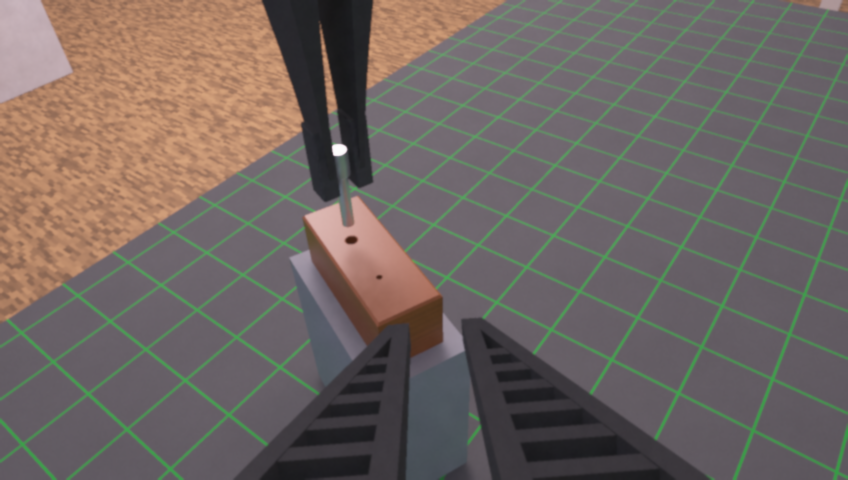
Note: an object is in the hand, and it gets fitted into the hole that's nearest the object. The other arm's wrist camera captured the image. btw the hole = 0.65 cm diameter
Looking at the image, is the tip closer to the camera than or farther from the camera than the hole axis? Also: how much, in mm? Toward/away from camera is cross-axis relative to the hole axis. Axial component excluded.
0.7 mm farther

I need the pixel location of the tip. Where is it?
(348, 223)

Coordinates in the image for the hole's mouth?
(351, 240)

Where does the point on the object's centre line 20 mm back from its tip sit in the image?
(343, 191)

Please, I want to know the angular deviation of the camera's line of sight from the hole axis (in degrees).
48

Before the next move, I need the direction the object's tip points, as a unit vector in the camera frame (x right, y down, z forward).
[0.04, 0.74, 0.67]

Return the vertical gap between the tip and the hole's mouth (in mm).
10.9

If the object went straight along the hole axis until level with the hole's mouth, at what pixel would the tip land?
(350, 239)
